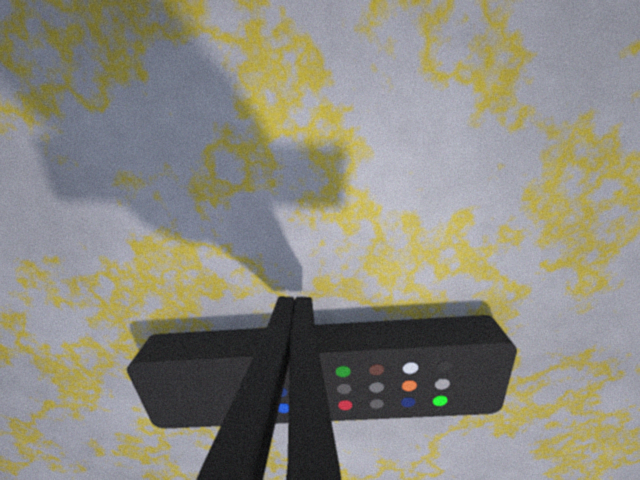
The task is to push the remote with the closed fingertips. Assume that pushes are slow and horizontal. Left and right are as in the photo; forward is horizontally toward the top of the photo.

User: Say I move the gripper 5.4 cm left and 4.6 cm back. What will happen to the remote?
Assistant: It slides, and turns counterclockwise by about 15° (seen from above).

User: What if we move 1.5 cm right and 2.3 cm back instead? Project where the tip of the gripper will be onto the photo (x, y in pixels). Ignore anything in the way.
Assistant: (327, 349)
